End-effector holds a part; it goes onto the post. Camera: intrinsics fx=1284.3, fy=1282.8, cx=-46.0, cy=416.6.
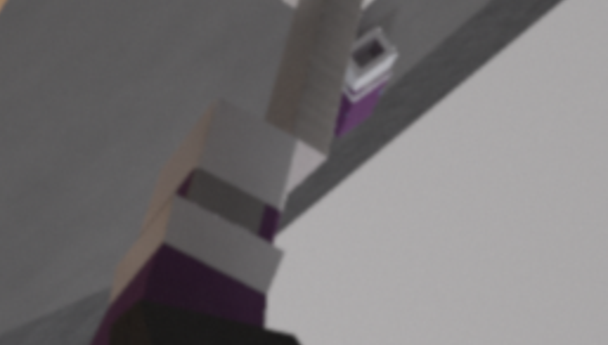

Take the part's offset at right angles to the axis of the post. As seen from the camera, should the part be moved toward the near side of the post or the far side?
far
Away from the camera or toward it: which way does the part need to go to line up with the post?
away
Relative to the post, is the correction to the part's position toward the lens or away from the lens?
Away from the lens
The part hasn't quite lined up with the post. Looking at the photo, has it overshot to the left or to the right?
It has overshot to the left.
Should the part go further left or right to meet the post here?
right
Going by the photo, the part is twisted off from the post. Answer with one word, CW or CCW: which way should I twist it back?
CW
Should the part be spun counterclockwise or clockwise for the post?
Clockwise
